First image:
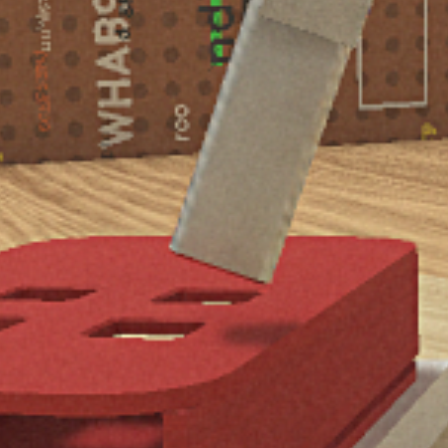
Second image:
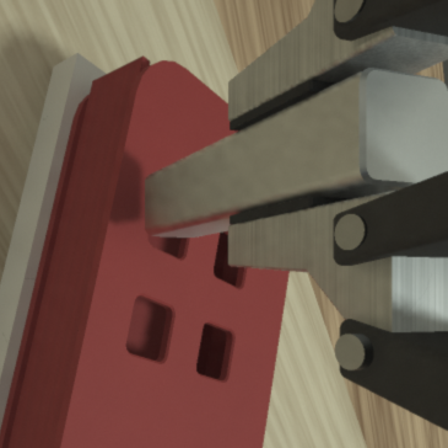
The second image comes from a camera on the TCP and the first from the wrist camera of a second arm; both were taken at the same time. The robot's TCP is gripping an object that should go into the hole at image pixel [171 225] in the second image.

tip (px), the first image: (220, 262)
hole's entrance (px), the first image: (146, 327)
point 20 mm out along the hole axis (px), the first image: (140, 193)
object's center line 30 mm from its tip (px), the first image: (287, 62)
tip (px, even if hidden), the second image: (171, 206)
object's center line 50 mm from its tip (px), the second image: (328, 154)
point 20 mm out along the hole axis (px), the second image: (234, 216)
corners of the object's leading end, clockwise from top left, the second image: (145, 176), (196, 179), (196, 235), (145, 234)
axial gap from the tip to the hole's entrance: 9.7 mm
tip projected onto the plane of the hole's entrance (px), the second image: (143, 211)
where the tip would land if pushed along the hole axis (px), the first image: (222, 328)
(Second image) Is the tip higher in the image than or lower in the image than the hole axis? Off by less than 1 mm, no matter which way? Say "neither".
higher
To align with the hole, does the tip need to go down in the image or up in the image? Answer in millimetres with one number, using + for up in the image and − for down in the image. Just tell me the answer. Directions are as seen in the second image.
-4.9
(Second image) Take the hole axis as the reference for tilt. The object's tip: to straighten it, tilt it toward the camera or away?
Toward, by 20.1°.
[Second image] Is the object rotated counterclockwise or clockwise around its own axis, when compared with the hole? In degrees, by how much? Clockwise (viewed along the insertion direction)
counterclockwise, 15.7 degrees
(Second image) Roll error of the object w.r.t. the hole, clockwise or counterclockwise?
counterclockwise
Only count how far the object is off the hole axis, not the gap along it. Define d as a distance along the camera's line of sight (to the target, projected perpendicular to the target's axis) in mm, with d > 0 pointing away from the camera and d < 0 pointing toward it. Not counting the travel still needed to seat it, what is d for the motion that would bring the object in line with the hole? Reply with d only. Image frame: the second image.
10.9
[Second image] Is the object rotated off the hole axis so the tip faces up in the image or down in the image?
down
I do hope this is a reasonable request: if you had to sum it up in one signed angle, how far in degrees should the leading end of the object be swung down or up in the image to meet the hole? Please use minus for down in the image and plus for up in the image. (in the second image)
+4.0°
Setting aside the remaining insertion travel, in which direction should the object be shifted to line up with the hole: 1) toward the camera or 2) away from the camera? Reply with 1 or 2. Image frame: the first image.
2
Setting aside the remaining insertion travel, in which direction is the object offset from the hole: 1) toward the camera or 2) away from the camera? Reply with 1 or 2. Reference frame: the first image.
1
